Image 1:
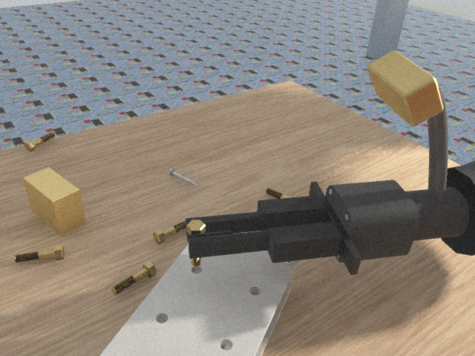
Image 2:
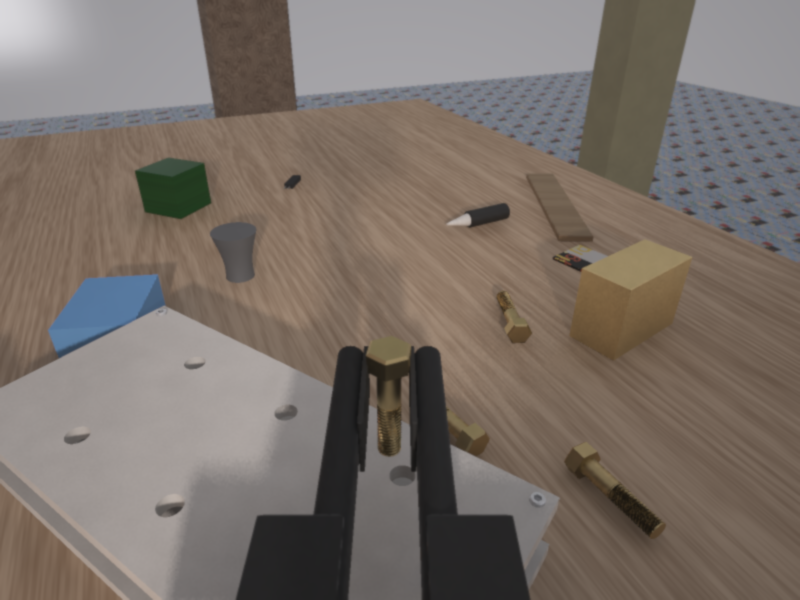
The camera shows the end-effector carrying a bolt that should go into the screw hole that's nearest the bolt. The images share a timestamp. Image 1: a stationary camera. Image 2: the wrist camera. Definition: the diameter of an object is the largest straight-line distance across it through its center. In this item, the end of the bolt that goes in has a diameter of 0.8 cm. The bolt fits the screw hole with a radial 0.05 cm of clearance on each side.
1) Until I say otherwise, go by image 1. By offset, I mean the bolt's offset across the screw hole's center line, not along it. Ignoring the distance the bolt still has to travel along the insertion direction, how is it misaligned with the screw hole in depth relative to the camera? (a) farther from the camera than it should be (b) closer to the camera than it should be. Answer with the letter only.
b
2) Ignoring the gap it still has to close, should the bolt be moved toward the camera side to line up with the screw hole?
No
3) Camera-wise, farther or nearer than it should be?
Nearer
